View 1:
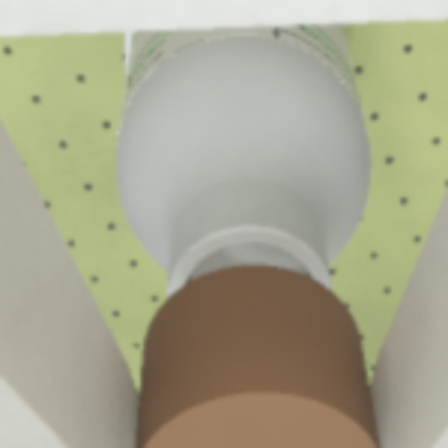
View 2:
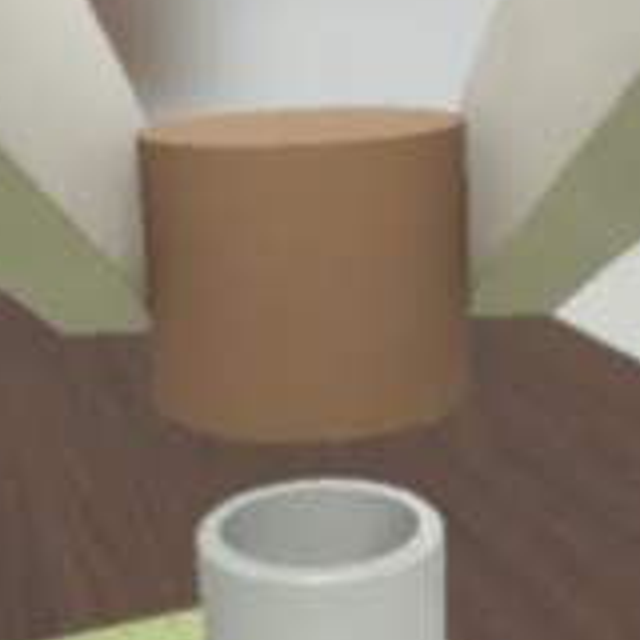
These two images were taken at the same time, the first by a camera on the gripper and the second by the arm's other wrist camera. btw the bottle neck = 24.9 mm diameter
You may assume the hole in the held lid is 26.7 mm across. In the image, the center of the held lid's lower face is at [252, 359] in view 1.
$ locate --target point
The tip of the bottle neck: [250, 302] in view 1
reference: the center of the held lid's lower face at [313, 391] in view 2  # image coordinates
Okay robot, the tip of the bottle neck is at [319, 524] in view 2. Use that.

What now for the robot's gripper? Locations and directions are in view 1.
It's lined up and straight, so push it straight on.
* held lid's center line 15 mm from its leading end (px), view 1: [256, 430]
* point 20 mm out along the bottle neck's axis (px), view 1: [253, 387]
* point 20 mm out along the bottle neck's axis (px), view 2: [311, 334]
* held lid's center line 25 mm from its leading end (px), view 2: [301, 137]
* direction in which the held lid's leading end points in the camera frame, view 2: [0.04, 0.97, 0.25]
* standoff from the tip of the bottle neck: 0.0143 m
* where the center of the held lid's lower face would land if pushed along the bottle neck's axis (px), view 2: [319, 525]
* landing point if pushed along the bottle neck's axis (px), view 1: [250, 301]
